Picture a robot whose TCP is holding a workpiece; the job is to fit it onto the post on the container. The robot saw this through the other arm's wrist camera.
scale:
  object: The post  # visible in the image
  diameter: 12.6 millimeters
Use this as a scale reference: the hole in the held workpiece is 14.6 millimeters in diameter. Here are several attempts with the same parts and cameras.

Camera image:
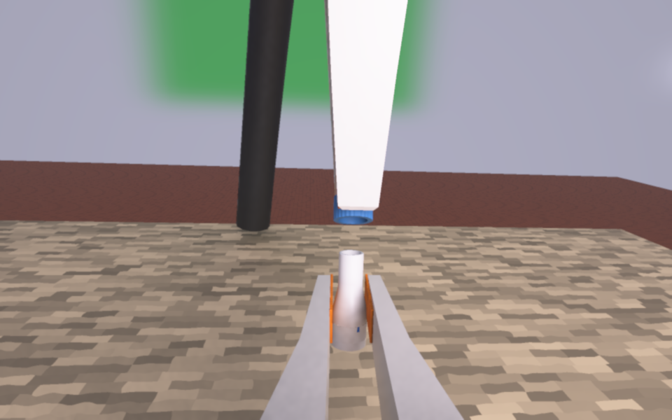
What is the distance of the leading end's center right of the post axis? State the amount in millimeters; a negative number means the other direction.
0.3

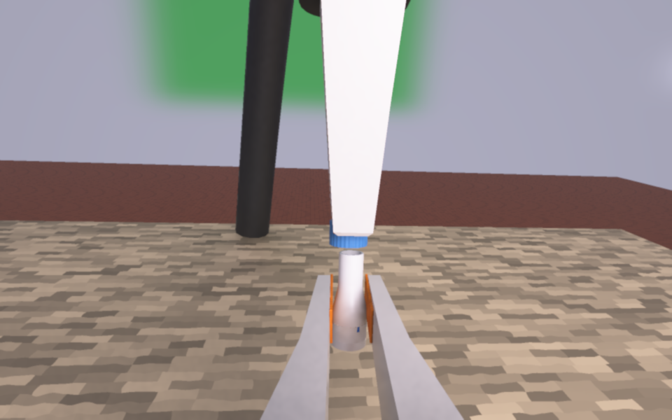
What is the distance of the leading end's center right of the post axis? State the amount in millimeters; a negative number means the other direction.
-1.8

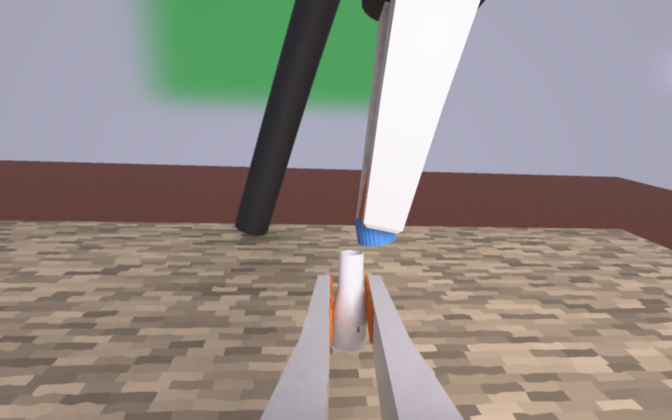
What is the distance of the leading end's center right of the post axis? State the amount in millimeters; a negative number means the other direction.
12.7

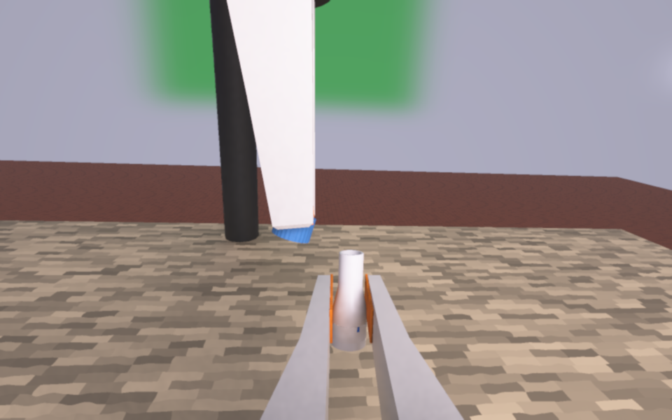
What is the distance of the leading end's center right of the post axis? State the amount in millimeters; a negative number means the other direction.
-30.9
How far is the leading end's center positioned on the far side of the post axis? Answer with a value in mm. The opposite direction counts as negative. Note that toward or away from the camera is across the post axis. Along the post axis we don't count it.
-1.7

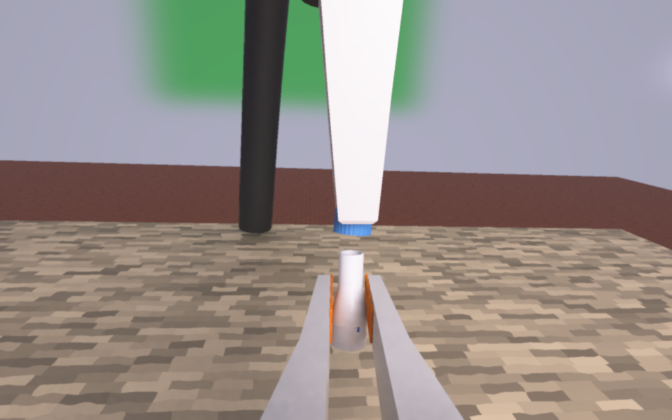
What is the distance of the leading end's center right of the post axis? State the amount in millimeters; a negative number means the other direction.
0.0

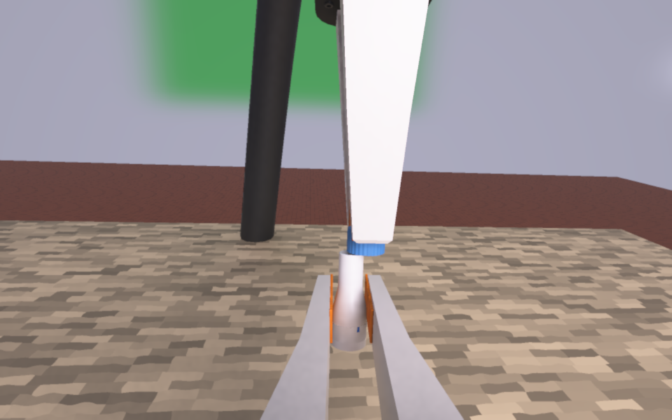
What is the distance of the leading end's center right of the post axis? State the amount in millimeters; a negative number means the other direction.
7.2
